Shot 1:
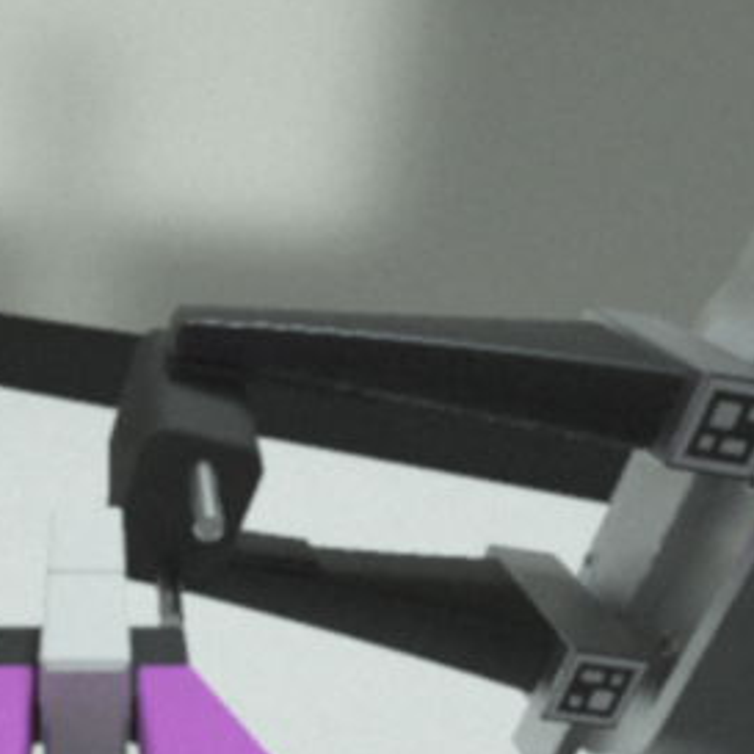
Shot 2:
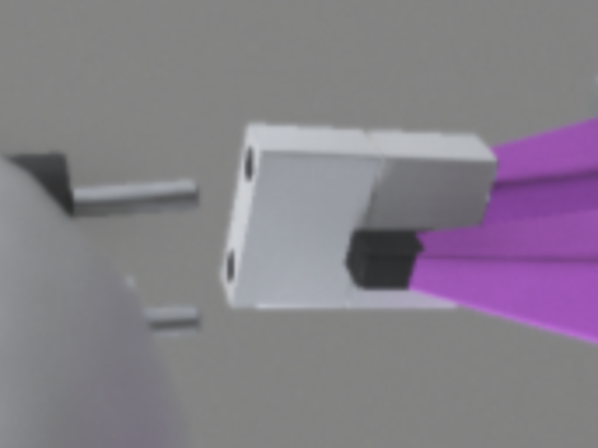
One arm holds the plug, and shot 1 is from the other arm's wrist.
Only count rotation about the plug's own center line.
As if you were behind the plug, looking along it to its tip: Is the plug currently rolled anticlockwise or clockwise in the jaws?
Anticlockwise
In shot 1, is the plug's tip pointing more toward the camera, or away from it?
Toward
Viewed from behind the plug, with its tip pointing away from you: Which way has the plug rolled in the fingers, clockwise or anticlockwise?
Anticlockwise
